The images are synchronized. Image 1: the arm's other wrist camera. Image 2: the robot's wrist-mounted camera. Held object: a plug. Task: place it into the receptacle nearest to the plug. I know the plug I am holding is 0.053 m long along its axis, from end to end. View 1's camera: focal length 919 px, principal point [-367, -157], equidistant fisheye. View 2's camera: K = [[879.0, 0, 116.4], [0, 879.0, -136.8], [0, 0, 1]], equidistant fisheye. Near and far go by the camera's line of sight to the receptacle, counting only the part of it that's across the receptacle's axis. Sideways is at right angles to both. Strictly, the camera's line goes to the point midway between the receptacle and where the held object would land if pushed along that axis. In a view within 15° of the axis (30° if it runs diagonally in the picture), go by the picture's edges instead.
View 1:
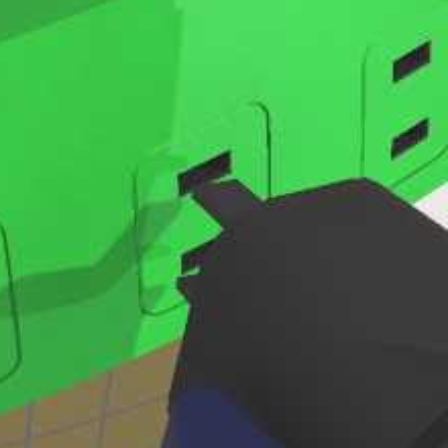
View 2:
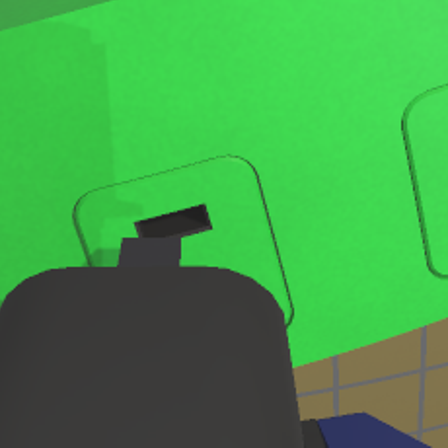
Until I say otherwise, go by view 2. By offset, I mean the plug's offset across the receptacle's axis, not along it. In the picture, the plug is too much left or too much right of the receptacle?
Too much left
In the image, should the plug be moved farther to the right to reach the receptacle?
Yes
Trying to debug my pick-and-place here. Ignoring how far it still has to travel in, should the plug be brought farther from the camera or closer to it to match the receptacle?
Farther
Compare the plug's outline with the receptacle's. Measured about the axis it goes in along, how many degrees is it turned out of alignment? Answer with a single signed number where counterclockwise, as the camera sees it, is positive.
-13 degrees
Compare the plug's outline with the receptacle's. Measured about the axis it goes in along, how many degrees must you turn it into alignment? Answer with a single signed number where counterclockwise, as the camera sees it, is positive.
+13 degrees
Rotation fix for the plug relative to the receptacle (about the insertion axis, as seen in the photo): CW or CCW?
CCW
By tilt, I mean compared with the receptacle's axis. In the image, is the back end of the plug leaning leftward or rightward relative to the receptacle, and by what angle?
Leftward, 5°
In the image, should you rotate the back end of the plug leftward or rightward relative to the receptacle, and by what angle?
Rightward, 5°
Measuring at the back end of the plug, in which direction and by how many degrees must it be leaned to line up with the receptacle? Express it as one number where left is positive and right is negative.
-5°
